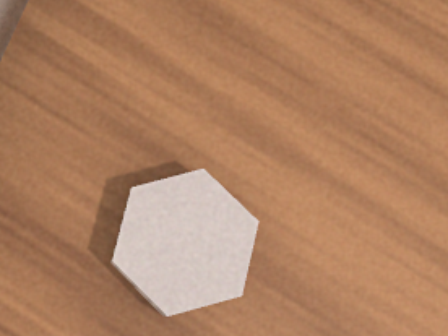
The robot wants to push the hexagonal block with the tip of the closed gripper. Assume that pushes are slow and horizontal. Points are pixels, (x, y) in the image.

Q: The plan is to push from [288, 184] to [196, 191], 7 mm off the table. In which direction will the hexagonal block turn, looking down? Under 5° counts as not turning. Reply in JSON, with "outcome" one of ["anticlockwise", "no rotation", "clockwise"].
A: {"outcome": "anticlockwise"}
